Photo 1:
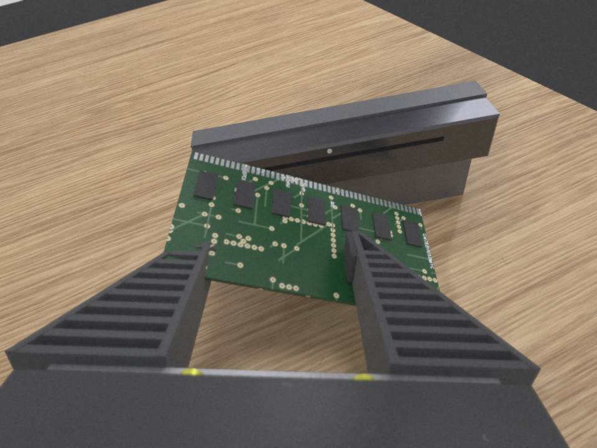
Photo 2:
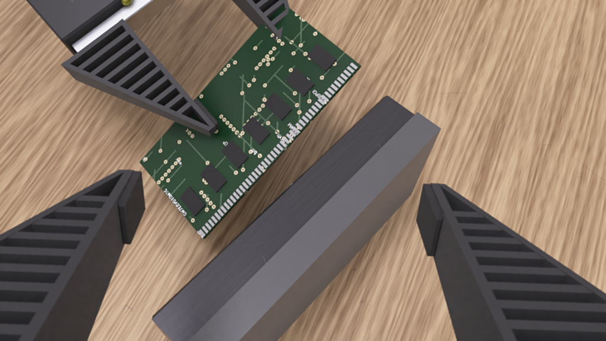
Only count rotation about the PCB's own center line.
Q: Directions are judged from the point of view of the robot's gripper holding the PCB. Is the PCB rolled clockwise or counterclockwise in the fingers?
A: Clockwise
